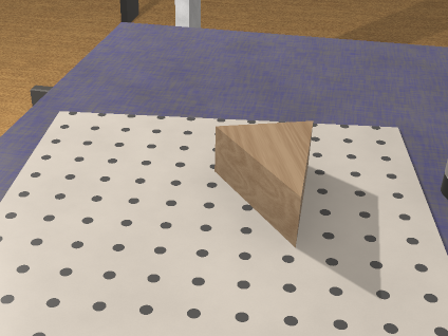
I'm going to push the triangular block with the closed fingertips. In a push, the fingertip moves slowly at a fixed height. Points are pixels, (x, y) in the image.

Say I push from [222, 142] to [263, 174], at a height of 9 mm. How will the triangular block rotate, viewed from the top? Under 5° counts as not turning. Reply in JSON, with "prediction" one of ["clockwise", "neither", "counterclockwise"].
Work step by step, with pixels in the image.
In the image, it goes mostly right.
The center of mass is at [273, 168]. Projected to the push's height, it's at [272, 181].
The push's line passes through the center of mass.
Pushing right, through the center of mass, slides it with almost no turn.
Answer: {"prediction": "neither"}
